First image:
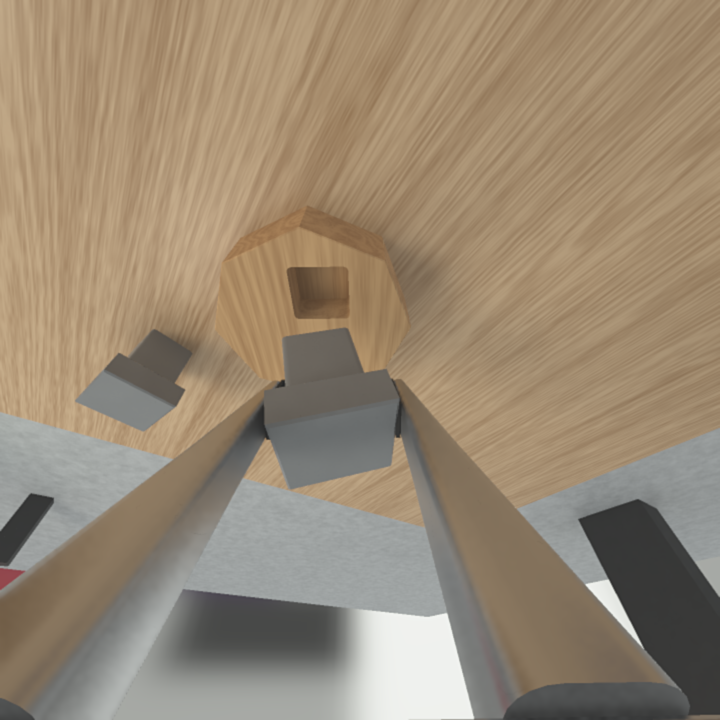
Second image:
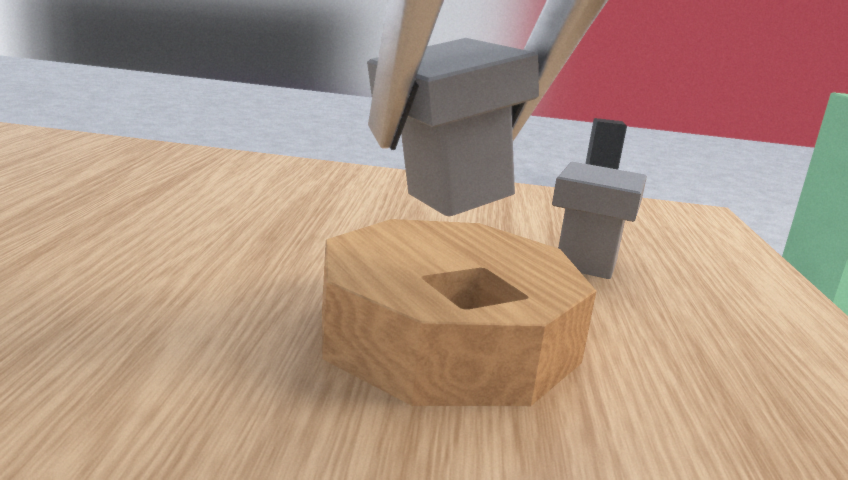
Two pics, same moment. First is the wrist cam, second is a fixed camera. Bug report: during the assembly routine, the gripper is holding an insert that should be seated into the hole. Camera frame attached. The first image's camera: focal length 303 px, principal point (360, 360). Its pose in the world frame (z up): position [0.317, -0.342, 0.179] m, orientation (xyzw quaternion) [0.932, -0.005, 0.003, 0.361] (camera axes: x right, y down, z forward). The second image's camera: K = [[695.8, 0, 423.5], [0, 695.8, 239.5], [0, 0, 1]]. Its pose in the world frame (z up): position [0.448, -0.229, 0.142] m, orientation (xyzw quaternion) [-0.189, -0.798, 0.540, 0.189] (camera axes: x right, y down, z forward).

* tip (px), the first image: (318, 357)
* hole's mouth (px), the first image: (319, 294)
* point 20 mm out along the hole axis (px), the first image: (316, 315)
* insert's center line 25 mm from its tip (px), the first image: (326, 394)
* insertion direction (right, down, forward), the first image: [-0.01, -0.67, 0.74]
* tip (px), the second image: (460, 192)
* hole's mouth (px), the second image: (474, 287)
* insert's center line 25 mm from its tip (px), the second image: (455, 131)
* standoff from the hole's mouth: 33.6 mm
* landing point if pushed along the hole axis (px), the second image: (450, 272)
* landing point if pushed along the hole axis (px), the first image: (324, 318)
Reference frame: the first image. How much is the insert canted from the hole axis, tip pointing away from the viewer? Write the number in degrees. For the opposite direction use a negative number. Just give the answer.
+3
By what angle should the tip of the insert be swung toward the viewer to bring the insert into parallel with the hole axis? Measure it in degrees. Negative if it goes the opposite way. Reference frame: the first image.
+3
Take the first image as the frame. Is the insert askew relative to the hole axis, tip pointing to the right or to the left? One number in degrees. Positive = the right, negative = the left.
-13
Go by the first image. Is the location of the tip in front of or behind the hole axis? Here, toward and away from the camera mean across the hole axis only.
behind
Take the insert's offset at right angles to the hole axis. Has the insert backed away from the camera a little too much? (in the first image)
Yes
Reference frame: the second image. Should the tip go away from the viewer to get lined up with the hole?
no
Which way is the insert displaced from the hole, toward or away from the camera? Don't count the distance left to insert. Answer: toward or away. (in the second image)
away
